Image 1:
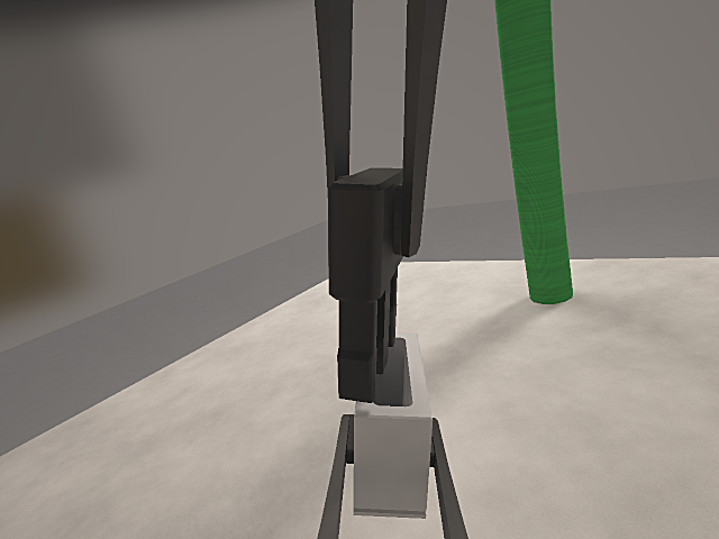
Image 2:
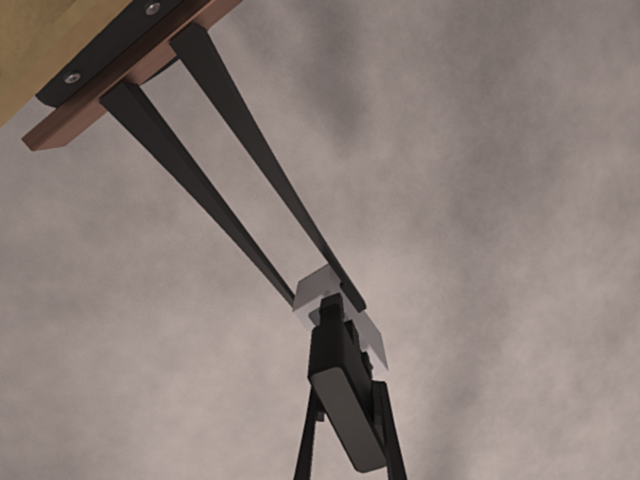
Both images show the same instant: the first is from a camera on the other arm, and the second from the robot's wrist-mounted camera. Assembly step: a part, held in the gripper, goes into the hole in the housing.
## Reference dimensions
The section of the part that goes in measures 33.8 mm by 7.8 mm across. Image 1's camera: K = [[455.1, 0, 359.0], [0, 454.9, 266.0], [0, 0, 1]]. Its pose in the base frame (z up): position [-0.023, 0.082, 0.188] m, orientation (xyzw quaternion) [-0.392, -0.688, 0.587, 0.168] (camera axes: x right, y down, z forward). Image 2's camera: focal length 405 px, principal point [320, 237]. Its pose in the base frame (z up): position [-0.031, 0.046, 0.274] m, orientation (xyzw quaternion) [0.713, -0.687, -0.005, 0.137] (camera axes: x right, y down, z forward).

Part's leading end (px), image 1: [369, 366]
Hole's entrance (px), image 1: [391, 366]
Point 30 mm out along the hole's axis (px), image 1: [395, 256]
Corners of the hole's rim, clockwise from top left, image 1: [374, 336], [405, 337], [413, 407], [372, 405]
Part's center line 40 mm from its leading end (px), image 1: [373, 206]
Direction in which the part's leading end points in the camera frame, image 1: [-0.01, 0.96, 0.29]
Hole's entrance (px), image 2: [341, 342]
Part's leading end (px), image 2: [345, 329]
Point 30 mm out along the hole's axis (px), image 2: [343, 395]
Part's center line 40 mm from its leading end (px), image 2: [349, 404]
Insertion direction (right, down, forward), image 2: [0.03, -0.32, 0.95]
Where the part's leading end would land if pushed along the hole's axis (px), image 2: [345, 324]
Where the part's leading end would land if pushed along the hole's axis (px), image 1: [369, 377]

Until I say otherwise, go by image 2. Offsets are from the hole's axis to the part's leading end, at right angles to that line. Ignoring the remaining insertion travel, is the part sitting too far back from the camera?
No.

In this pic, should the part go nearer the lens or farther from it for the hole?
Farther

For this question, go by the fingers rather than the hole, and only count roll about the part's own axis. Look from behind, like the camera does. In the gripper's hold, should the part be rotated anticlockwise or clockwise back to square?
It should be rotated clockwise by 24.5 degrees.

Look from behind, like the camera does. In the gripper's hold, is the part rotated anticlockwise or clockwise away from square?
It's rotated anticlockwise by 24.5 degrees.

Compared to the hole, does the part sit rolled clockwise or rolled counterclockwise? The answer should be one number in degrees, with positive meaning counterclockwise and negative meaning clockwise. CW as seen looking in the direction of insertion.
-11.0

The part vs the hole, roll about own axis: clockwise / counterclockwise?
Clockwise
